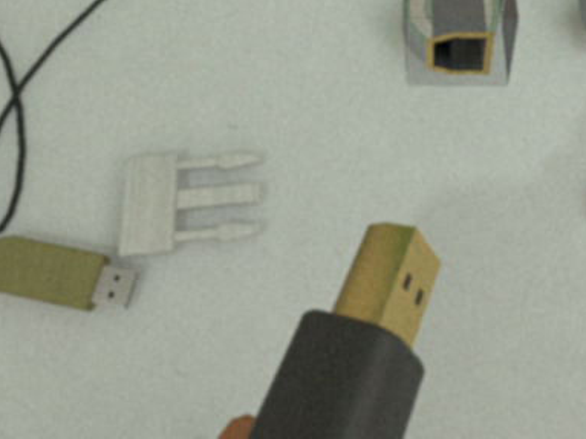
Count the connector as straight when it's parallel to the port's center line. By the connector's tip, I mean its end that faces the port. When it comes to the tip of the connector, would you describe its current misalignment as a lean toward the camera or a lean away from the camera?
Away

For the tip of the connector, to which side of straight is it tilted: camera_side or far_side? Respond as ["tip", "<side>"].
["tip", "far_side"]

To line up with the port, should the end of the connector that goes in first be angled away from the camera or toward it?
toward

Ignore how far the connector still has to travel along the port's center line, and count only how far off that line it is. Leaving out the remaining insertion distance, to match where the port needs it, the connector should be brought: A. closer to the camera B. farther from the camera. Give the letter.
B

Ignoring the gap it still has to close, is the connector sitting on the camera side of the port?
Yes

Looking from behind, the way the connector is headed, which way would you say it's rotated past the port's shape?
Counterclockwise.

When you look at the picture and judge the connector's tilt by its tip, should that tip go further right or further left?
The tip should go further left.

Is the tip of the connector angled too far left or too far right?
Too far right

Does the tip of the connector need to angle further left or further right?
Further left

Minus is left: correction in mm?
7.9 mm

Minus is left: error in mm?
-7.9 mm
